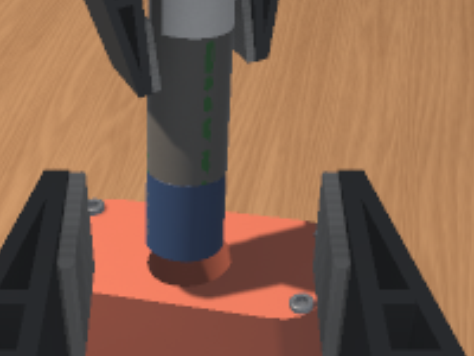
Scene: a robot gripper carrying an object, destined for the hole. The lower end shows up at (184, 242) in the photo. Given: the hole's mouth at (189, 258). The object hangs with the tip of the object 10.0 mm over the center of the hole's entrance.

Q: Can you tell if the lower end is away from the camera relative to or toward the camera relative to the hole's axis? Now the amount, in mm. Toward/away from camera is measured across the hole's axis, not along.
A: Toward, 6.1 mm
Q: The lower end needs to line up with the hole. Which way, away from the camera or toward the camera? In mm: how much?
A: Away, 6.1 mm
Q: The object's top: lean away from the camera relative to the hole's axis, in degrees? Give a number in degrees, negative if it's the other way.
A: +7
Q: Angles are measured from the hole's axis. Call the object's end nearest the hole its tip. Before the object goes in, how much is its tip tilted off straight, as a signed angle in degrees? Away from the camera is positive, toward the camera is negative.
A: -7°
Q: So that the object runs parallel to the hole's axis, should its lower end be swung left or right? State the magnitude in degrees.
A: Right, 8°
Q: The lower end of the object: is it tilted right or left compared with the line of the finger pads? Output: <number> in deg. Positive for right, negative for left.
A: -10
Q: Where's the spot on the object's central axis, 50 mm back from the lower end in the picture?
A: (190, 41)
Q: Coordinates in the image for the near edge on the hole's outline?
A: (193, 286)
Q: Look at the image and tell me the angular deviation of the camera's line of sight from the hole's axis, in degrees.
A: 51°
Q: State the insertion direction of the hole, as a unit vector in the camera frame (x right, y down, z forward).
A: [0.10, 0.81, 0.59]
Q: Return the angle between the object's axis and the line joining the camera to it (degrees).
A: 59°
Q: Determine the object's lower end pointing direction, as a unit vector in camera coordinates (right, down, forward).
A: [-0.03, 0.88, 0.48]
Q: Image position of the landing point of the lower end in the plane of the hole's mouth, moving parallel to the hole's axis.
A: (189, 274)
